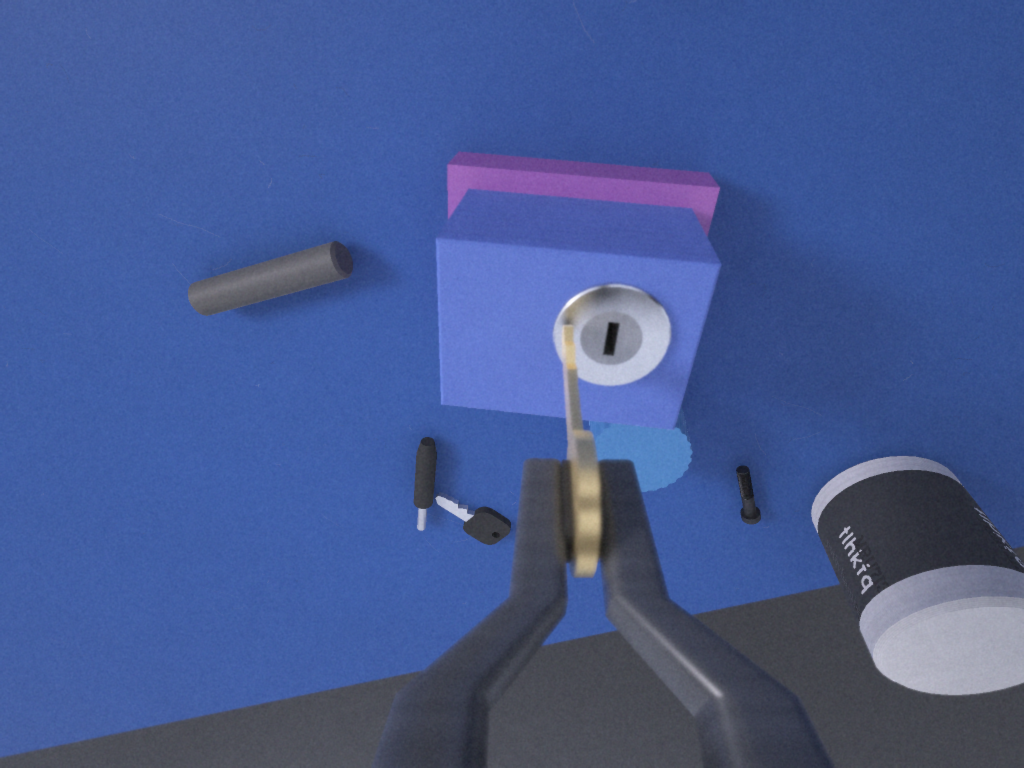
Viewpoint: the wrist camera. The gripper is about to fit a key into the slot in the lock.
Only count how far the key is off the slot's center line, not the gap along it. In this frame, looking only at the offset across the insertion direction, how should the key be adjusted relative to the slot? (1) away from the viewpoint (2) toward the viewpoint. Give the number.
1

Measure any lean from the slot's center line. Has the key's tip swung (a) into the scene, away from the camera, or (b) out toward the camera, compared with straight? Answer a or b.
b

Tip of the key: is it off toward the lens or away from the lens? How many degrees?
Toward the lens, 11°

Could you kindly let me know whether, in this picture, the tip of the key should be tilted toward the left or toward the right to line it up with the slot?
The tip should be tilted toward the right.

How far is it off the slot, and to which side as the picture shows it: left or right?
10.0 mm to the left
